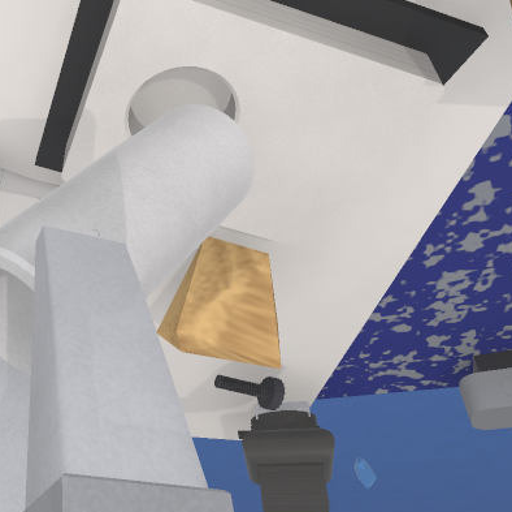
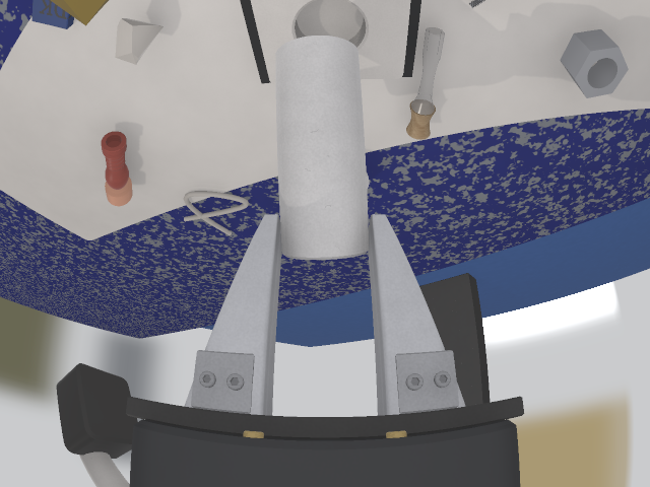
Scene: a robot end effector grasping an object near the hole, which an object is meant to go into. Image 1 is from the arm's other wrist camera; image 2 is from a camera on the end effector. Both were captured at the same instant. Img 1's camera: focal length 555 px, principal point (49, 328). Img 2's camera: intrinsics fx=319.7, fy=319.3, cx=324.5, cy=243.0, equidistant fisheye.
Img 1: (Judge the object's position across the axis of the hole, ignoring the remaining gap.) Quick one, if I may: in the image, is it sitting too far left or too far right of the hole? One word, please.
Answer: right
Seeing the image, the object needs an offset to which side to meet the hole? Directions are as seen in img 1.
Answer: The left
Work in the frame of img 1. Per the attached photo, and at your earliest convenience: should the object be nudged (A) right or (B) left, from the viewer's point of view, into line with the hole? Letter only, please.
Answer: B
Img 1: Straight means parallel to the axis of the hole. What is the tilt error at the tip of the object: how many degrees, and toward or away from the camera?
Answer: 16° away from the camera
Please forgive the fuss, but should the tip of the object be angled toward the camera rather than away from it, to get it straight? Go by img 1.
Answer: Yes
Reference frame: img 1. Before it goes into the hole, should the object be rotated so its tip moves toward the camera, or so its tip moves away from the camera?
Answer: It should be rotated so its tip moves toward the camera.
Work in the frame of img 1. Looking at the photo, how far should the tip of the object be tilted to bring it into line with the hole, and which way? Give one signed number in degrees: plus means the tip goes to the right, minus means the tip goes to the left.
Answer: -29°
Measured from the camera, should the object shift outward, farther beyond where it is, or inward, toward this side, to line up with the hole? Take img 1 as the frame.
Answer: Outward
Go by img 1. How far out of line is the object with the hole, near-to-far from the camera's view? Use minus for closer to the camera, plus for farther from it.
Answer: -4.1 mm
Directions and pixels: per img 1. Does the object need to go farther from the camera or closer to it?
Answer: Farther from the camera, by 4.1 mm.
